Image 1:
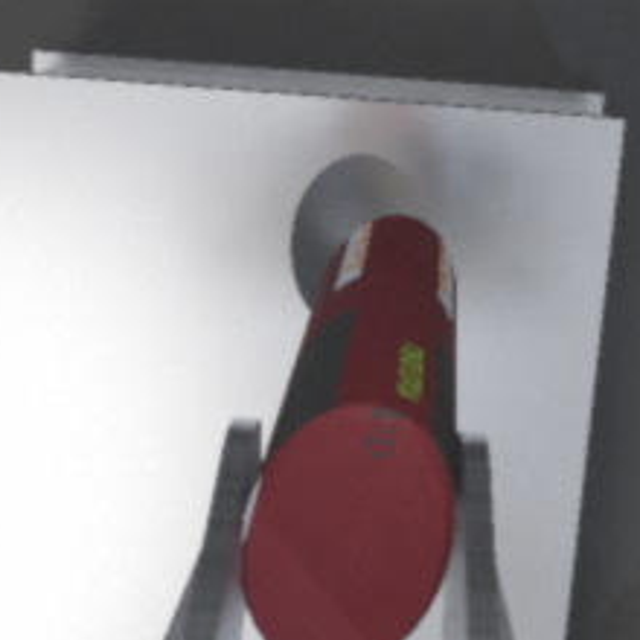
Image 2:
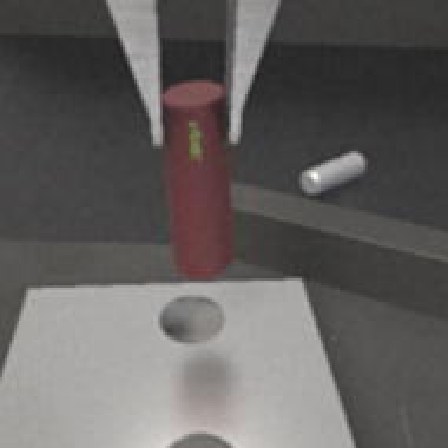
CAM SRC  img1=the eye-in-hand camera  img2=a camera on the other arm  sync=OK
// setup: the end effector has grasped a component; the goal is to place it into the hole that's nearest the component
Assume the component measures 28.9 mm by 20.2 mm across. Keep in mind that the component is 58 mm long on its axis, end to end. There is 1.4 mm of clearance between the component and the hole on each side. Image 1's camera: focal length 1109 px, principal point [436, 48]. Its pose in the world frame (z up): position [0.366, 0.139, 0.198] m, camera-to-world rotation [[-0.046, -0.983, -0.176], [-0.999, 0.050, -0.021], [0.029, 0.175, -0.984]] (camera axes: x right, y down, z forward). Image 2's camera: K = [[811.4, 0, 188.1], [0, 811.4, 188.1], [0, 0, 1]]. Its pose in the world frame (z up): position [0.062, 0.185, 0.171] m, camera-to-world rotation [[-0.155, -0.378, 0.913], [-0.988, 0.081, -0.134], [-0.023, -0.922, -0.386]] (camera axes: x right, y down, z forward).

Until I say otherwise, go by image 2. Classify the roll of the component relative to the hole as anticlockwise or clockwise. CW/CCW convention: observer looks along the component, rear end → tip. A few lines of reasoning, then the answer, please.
Across its tip, its midline runs from [178, 259] to [231, 259]
Matched to the hole, that would run from [177, 261] to [231, 257]
So it's rolled about 10° clockwise
Answer: clockwise
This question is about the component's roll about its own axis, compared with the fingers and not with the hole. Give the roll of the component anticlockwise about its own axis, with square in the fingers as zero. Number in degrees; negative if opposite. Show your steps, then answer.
Across its tip, its midline runs from [178, 259] to [231, 259]
Square in the fingers, that would run from [177, 261] to [231, 257]
So it's rolled about 10° clockwise
Answer: -10
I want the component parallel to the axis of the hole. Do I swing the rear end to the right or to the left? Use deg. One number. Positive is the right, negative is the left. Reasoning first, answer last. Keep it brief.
Tip at [204, 259]
50 mm back along its center line: [194, 117]
If it were straight, that would be at [202, 117]
The difference has a component of 7.9 px to the left
At about 3.21 px/mm, that's 7.9 / 3.21 = 2.5 mm
Its rear end leans asin(2.5 / 50) = 3° that way, so its tip points to the right
Answer: 3
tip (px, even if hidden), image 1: [385, 305]
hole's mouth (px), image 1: [358, 245]
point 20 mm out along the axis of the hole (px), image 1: [353, 292]
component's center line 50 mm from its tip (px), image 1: [353, 500]
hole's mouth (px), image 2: [191, 318]
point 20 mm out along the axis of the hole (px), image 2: [190, 267]
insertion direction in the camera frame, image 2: [0.02, 0.92, 0.39]
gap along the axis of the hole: 23.0 mm
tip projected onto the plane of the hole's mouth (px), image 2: [205, 318]
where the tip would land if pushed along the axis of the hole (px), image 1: [387, 249]
